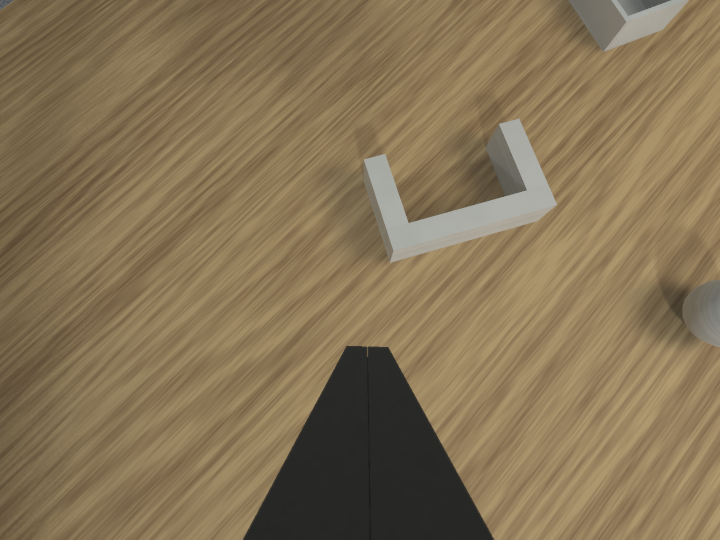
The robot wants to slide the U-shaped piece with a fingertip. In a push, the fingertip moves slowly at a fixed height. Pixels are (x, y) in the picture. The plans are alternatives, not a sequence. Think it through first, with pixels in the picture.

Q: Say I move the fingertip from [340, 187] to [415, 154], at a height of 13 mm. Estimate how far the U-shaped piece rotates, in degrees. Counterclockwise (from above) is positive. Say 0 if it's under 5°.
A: Center of mass: [458, 204]
Looking along the push, its line passes 46 mm left of the center of mass.
Pushing on the left turns it clockwise.
Answer: -19

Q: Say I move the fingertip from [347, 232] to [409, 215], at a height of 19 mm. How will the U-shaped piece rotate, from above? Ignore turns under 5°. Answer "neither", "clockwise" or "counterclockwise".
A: Center of mass: [458, 204]
The line of the push goes through the center of mass.
That leaves almost no lever to turn it.
Answer: neither
